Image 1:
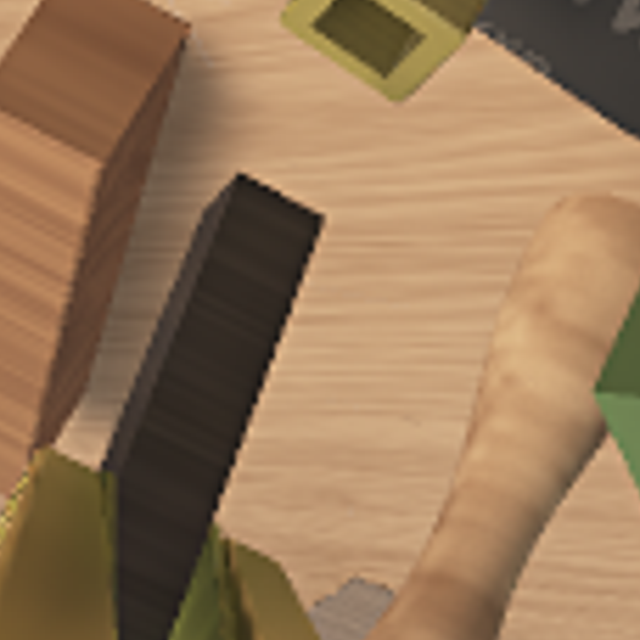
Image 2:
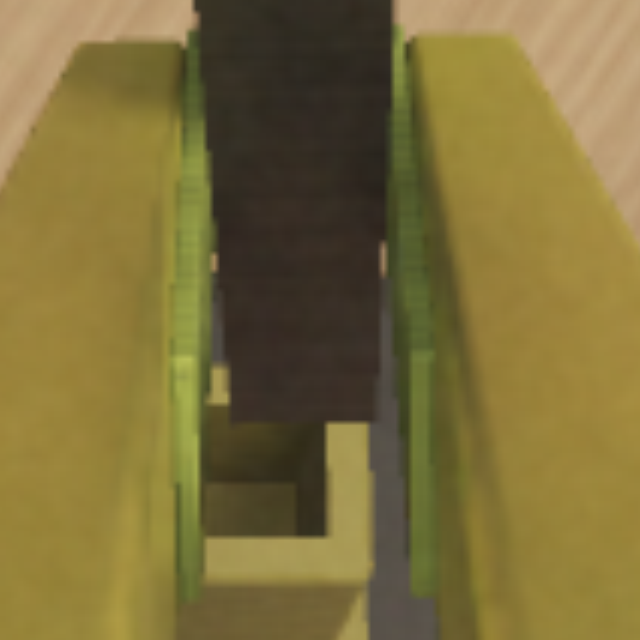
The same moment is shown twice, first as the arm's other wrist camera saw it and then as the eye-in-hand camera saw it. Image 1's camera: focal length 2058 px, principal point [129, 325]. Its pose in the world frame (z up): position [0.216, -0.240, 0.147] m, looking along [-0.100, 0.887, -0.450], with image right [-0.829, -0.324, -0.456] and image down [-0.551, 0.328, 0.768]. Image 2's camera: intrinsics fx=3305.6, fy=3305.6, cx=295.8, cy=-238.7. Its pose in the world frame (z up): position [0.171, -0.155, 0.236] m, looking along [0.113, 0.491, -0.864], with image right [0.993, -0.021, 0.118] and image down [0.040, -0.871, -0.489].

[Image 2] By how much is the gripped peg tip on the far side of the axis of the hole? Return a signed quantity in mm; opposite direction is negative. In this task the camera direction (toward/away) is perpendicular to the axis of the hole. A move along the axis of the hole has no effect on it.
0.1
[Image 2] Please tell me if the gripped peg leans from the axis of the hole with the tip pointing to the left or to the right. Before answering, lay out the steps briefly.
Tip at [302, 352]
30 mm back along its center line: [298, 161]
If it were straight, that would be at [375, 147]
The difference has a component of 68.0 px to the left
At about 20.38 px/mm, that's 68.0 / 20.38 = 3.3 mm
Its tail end leans asin(3.3 / 30) = 6° that way, so its tip points to the right
So: right
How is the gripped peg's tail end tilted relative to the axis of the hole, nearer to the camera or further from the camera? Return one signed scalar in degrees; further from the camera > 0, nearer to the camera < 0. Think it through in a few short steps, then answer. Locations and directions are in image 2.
If it were straight, the gripped peg would be seen about 21° from end-on
It's seen about 18° from end-on
Its tail end leans 21 - 18 = 3° nearer to the camera, so its tip points further from the camera
So: -3
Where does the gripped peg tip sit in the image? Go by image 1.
[263, 213]
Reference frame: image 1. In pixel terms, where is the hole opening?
[368, 32]
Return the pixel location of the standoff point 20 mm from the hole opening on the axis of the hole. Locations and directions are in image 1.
[273, 197]
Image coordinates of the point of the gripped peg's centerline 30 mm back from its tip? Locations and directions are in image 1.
[144, 520]
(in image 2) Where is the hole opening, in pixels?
[260, 470]
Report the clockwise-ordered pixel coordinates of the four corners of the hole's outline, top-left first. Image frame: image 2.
[192, 403], [325, 405], [329, 537], [193, 535]
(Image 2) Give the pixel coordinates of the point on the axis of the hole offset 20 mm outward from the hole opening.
[298, 364]
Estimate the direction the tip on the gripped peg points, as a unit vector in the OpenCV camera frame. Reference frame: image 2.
[0.01, 0.47, 0.88]
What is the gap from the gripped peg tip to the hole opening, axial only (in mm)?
21.8 mm
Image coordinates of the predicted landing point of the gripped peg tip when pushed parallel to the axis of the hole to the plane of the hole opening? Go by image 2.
[260, 468]
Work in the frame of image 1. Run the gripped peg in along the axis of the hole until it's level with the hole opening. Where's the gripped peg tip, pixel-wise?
[367, 32]
